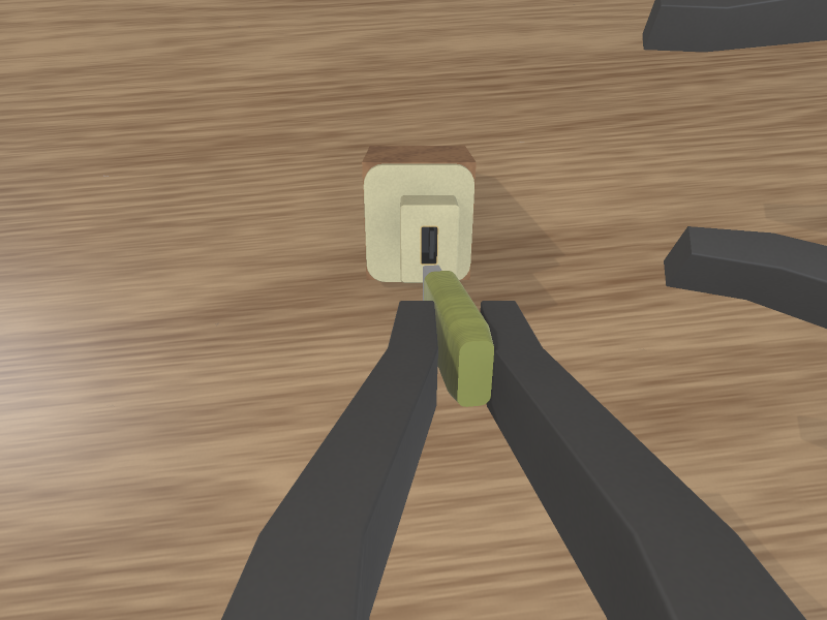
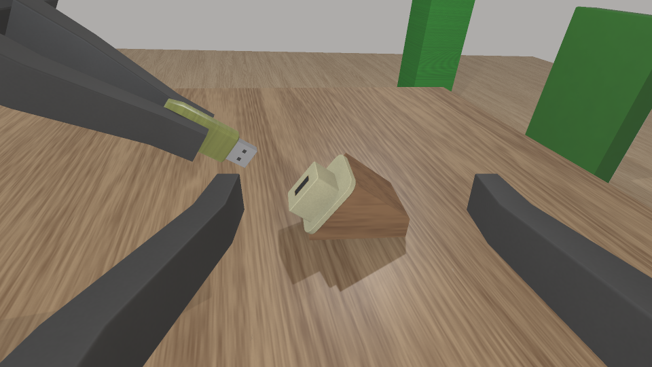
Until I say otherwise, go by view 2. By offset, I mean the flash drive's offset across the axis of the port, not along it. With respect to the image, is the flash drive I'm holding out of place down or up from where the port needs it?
down
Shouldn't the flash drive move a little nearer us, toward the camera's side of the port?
Yes
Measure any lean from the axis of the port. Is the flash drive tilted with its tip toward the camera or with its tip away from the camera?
It's tilted 8.0° with its tip away from the camera.
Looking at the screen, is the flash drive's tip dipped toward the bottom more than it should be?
No
